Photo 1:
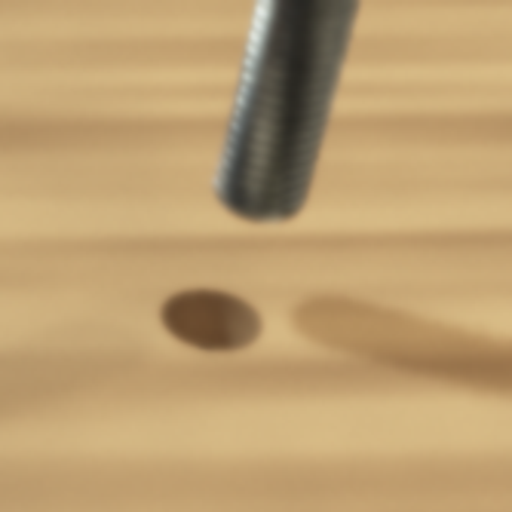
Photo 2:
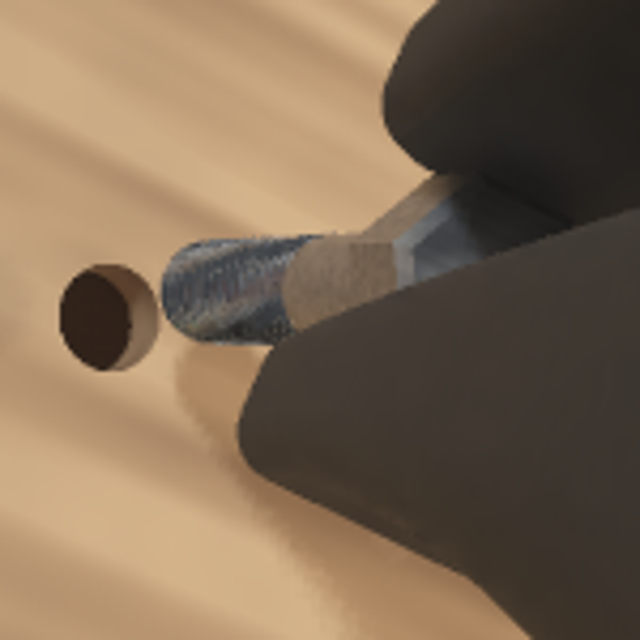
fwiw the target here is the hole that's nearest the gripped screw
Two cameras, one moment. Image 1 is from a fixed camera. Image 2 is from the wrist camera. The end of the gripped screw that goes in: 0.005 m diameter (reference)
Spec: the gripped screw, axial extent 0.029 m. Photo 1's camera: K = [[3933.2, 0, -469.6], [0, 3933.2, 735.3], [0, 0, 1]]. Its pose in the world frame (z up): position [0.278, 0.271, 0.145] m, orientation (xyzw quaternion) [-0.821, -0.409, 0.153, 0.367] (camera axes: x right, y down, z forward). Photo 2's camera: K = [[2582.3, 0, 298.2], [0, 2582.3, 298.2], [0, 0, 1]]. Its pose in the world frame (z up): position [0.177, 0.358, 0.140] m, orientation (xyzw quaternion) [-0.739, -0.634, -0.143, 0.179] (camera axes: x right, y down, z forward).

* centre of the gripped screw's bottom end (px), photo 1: (259, 195)
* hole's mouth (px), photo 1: (211, 319)
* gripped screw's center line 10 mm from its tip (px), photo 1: (298, 41)
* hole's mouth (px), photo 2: (109, 317)
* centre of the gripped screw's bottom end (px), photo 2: (205, 291)
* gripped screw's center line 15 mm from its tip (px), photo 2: (337, 291)
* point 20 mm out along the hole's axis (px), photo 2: (284, 281)
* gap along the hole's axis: 6.8 mm
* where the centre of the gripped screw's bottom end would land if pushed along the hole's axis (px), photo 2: (150, 303)
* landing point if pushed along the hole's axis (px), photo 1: (236, 301)

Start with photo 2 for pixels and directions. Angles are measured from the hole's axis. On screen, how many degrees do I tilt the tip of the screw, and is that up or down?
4°, down

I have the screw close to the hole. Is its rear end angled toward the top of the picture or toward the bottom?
Bottom

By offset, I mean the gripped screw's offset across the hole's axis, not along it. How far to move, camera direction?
2.3 mm toward the camera.

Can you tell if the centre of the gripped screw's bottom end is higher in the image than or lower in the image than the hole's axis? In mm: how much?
higher, 0.3 mm

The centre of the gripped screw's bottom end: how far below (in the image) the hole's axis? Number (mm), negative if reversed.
-0.3

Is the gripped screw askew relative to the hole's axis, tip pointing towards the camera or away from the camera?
away
